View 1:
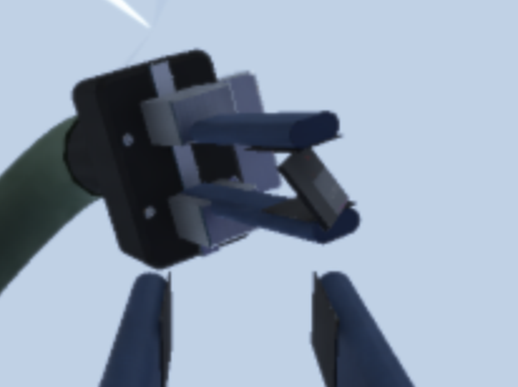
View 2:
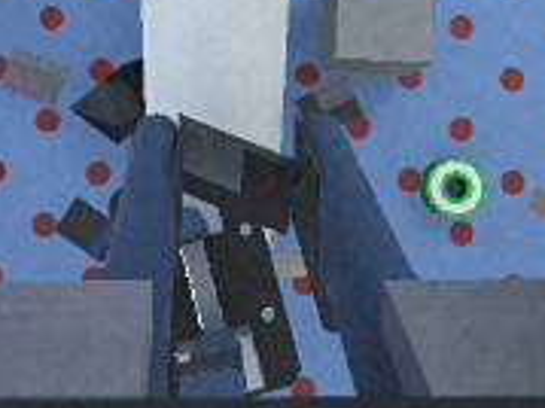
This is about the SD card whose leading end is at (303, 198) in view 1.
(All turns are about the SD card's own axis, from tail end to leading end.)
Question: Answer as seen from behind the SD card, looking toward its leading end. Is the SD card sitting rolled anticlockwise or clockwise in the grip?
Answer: clockwise
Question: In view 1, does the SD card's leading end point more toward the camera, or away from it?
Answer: toward
